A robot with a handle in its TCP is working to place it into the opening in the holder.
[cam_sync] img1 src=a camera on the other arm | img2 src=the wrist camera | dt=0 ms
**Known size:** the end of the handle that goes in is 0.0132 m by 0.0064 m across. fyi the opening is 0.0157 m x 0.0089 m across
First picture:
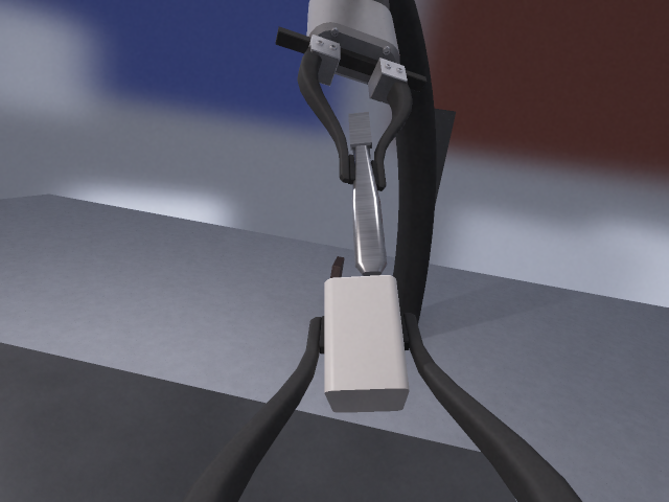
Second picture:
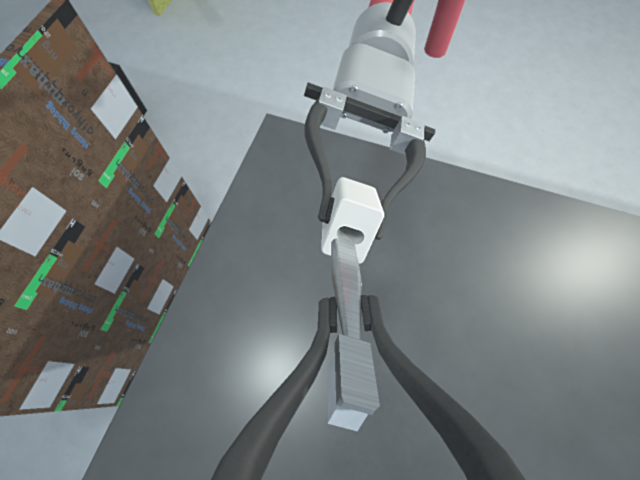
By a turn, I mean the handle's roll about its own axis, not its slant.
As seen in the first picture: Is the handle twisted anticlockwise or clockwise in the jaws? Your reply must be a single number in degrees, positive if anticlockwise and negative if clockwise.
25
